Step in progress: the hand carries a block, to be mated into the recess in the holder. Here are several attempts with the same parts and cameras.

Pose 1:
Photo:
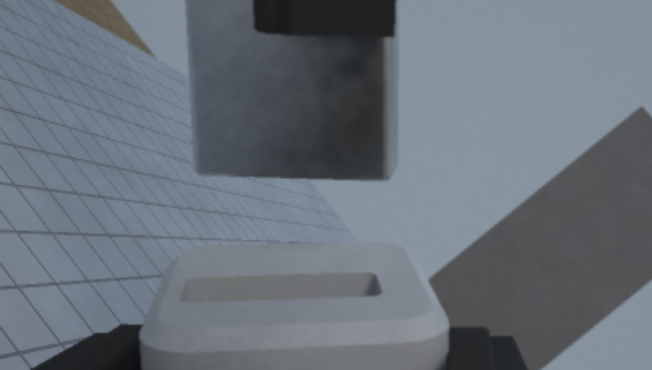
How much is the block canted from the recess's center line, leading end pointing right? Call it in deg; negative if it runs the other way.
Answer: +0.6
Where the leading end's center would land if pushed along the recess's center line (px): [299, 286]

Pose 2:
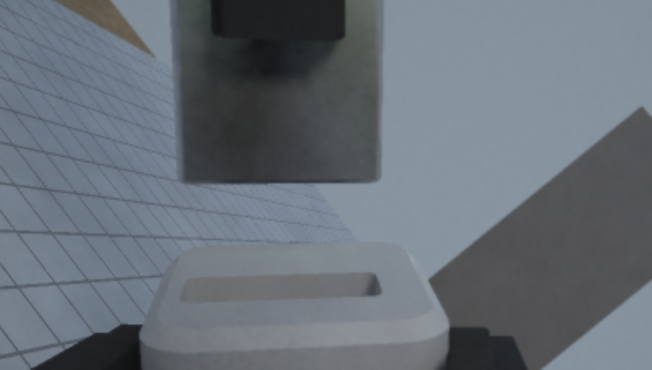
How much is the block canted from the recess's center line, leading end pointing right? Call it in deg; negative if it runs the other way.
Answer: 0.0
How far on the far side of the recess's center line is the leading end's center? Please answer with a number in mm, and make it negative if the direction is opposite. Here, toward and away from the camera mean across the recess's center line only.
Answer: 0
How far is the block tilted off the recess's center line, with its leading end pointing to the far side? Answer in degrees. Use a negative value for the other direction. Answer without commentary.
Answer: 0.0
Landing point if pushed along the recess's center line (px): [283, 286]

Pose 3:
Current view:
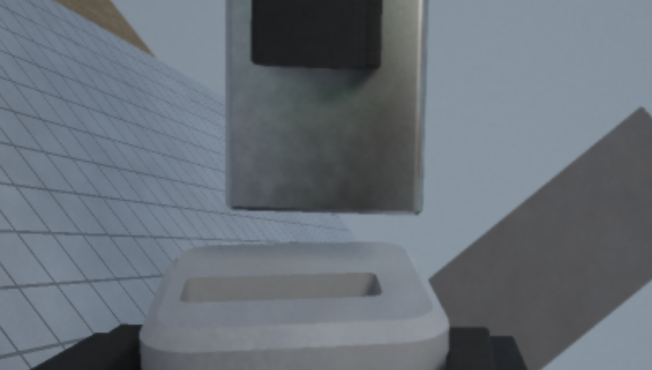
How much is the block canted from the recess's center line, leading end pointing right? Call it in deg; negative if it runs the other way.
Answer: -1.0
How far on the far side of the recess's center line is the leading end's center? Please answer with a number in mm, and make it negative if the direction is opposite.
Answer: 0
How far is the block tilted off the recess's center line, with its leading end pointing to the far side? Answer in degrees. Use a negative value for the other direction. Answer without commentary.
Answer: -6.5
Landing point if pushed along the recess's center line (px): [327, 285]

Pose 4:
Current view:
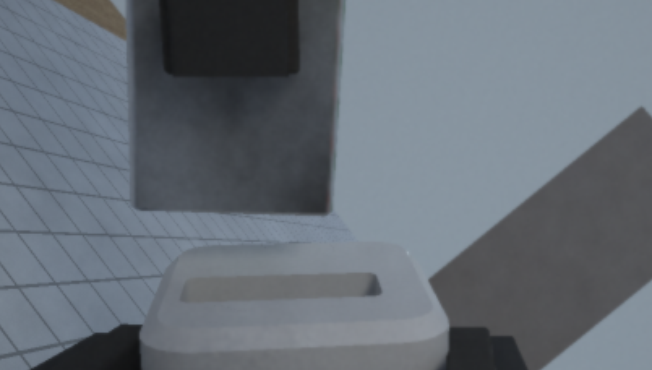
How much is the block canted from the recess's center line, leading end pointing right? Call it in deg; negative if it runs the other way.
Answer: -2.7
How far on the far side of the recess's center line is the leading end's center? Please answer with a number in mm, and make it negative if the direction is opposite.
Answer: +3
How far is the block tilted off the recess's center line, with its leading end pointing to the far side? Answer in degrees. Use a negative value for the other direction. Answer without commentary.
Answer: +6.6
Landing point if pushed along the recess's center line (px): [237, 282]

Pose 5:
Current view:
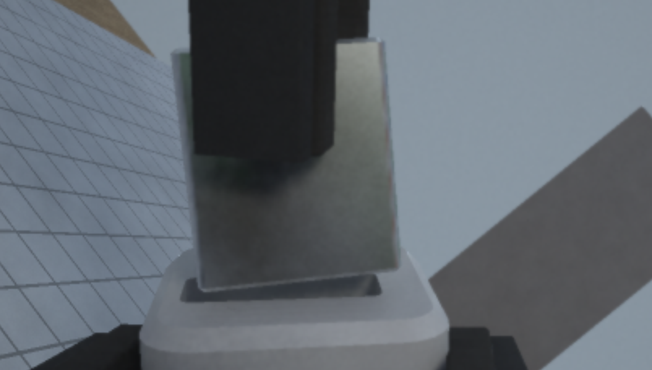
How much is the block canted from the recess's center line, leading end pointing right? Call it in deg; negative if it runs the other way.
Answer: +4.7
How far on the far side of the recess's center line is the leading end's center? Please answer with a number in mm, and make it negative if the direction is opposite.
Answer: -5
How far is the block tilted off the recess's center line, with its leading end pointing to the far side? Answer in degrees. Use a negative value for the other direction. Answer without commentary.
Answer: -4.9
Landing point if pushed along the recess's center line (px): [301, 296]

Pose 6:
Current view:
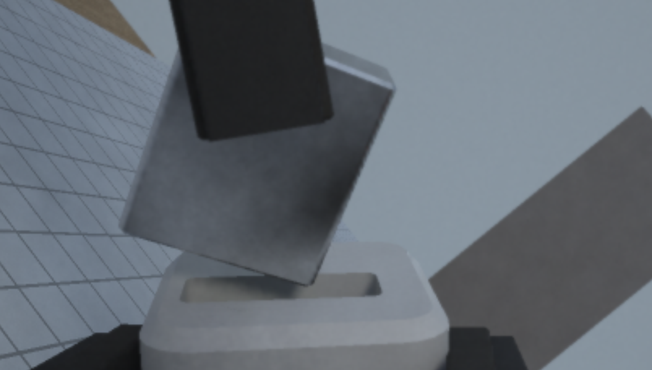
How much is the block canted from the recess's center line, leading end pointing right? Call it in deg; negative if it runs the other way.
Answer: -20.3
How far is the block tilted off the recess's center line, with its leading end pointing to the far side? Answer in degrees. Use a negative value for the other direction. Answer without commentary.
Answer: +10.2
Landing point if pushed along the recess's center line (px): [221, 289]

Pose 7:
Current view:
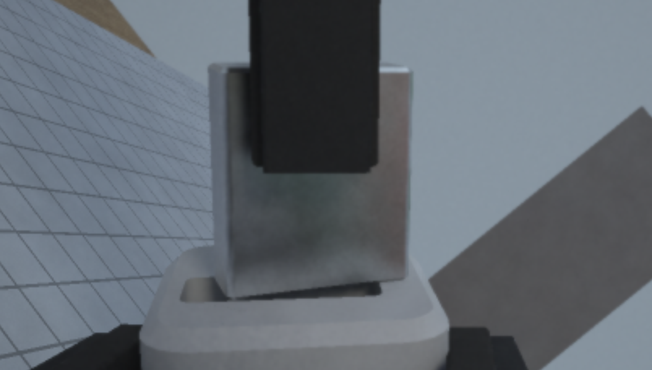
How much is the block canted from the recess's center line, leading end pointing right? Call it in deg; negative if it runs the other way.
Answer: 0.0
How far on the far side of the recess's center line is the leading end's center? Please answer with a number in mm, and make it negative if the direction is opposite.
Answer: +2
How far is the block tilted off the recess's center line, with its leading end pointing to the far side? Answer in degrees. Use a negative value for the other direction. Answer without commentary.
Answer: 0.0
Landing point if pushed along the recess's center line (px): [313, 281]

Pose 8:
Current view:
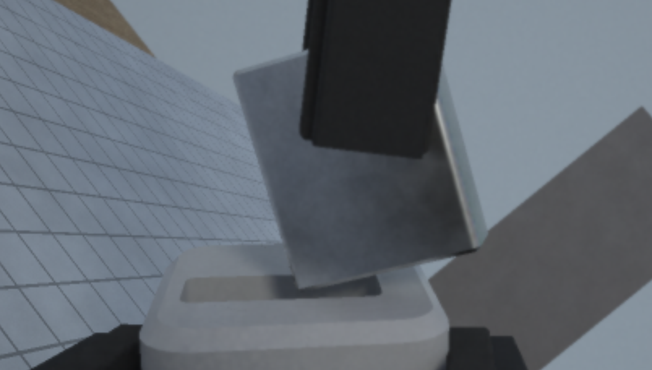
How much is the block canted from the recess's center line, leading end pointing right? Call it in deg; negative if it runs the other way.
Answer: +16.2
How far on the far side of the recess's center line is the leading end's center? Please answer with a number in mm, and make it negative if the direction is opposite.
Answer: -4
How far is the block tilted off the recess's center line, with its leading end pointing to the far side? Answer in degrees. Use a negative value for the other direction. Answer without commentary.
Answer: -8.3
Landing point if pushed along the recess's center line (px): [393, 294]
